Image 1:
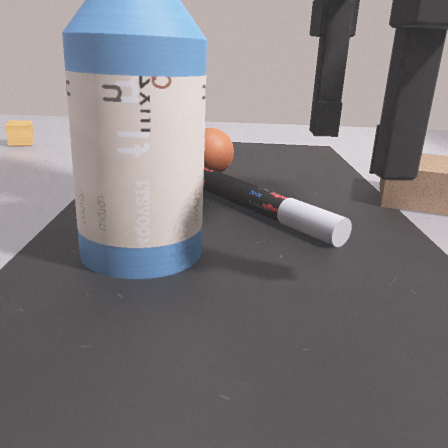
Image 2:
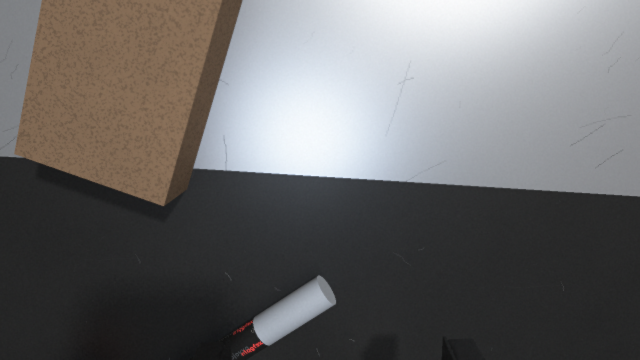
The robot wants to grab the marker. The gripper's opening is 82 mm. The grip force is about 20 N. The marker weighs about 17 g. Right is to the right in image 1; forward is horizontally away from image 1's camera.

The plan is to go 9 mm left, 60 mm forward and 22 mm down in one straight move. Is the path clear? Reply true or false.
true
